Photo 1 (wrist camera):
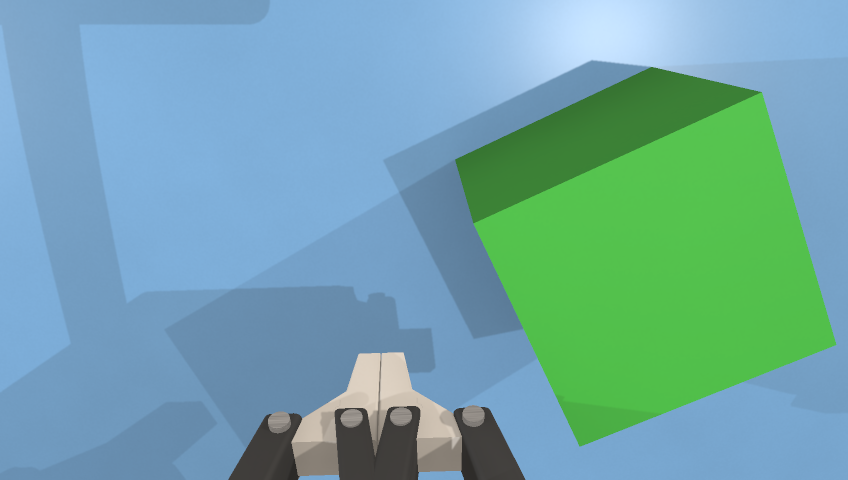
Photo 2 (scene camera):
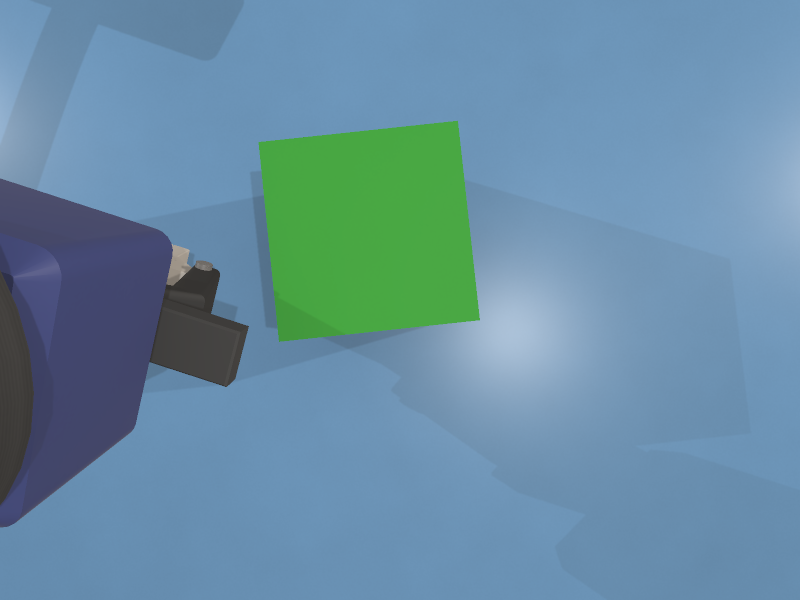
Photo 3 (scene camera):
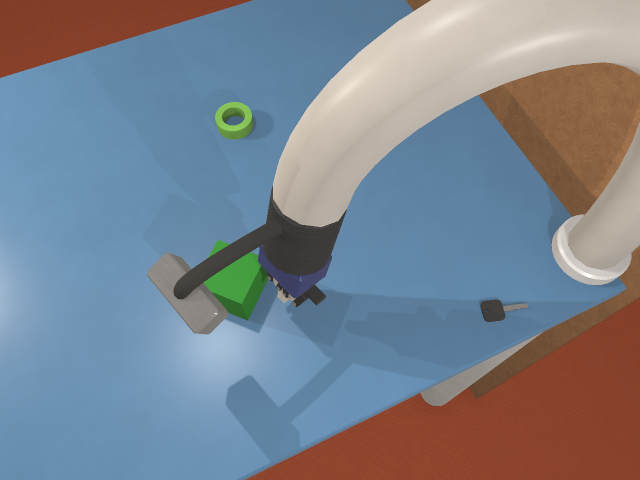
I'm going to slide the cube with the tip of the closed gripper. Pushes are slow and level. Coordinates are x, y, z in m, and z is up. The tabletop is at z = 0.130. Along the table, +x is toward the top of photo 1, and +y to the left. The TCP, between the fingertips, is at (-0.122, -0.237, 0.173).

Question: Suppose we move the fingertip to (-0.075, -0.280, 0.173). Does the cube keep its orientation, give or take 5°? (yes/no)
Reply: no

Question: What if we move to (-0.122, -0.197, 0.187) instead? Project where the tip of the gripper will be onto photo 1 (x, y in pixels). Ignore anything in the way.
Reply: (199, 400)

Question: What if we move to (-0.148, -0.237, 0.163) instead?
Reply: (385, 431)

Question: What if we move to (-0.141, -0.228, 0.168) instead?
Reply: (350, 423)

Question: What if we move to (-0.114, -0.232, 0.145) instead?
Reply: (368, 292)
